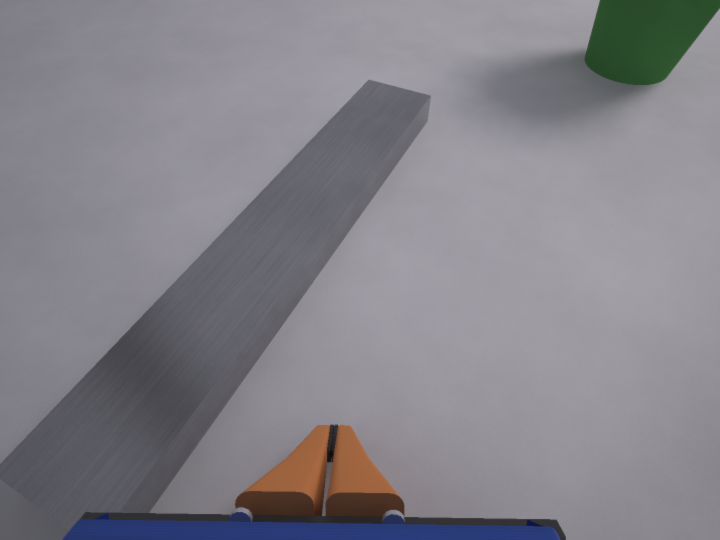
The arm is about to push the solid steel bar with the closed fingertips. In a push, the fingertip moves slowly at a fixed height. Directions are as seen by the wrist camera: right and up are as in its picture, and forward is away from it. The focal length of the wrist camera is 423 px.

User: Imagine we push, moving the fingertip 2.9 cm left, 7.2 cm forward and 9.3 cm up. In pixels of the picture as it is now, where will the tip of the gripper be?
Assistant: [286, 198]

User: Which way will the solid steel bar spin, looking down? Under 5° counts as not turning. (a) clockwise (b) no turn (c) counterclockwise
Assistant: b
